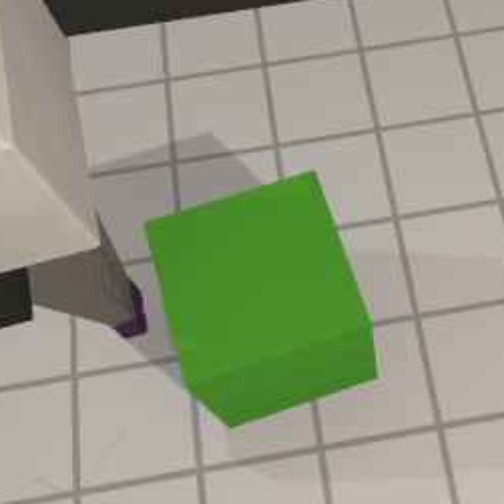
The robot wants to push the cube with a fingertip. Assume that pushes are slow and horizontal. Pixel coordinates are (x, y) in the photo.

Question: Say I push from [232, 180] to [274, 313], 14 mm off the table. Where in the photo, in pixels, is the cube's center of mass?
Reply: [269, 306]

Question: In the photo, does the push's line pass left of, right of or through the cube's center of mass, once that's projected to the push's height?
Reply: Through it

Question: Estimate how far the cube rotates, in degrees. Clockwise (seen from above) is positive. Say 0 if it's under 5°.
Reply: 0
